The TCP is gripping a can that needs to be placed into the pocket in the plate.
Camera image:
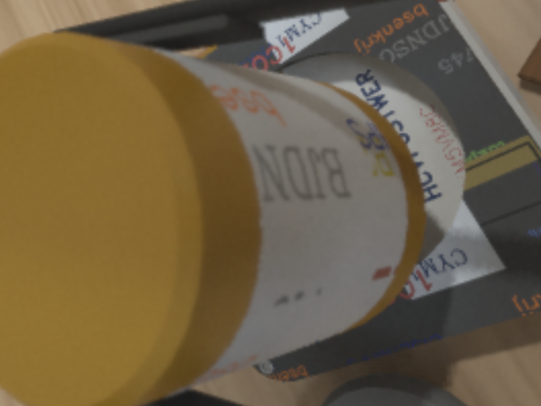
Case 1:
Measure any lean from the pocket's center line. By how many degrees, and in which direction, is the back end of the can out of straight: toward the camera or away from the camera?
2.0°, away from the camera
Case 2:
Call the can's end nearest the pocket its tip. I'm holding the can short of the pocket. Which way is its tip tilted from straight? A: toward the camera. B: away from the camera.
A
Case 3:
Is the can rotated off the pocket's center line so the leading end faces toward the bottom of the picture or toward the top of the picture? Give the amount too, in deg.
0.6° down
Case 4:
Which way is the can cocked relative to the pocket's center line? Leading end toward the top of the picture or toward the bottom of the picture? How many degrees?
0.6° down
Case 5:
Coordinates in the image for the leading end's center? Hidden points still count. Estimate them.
x=285, y=206
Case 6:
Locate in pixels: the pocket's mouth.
x=324, y=170
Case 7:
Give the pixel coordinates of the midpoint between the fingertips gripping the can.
x=69, y=211
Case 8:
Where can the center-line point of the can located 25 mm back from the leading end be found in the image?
x=224, y=210
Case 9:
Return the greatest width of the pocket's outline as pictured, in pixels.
247
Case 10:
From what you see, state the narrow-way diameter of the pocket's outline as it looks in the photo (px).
235
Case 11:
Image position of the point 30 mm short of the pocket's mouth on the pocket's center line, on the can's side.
x=268, y=170
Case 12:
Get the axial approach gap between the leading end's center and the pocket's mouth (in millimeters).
24.1
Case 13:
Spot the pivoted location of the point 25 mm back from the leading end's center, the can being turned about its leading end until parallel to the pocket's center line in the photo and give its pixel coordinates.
x=228, y=212
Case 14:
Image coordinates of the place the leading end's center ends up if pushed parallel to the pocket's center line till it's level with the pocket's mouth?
x=329, y=202
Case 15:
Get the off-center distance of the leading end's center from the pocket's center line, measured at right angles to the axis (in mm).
8.3
